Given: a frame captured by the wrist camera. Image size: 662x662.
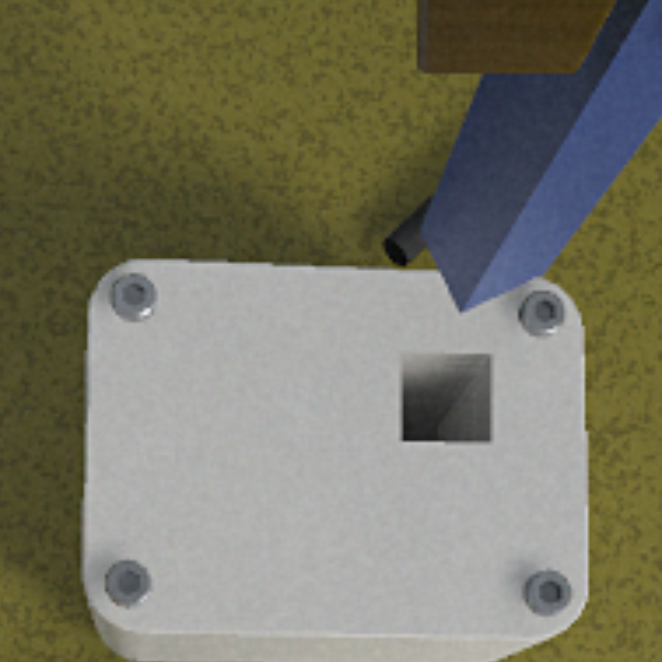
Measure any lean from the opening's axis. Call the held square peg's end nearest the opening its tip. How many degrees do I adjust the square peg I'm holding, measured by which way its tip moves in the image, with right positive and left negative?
-4°
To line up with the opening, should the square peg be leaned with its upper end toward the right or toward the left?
Its upper end should be leaned toward the right.
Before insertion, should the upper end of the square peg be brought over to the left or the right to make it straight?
right
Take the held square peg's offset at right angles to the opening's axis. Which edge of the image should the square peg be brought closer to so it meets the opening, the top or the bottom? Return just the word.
bottom
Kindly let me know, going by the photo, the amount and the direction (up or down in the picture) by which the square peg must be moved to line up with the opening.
Down, 12.0 mm
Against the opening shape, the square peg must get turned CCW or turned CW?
CW
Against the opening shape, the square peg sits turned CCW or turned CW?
CCW
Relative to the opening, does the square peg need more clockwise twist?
Yes.
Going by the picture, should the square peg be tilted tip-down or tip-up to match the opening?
tip-down
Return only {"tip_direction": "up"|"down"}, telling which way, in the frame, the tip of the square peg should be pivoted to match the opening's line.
{"tip_direction": "down"}
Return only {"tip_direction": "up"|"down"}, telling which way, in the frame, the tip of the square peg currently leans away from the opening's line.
{"tip_direction": "up"}
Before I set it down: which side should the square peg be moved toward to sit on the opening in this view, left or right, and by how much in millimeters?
Left, 0.9 millimeters
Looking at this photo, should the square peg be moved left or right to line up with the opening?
It should be moved left.
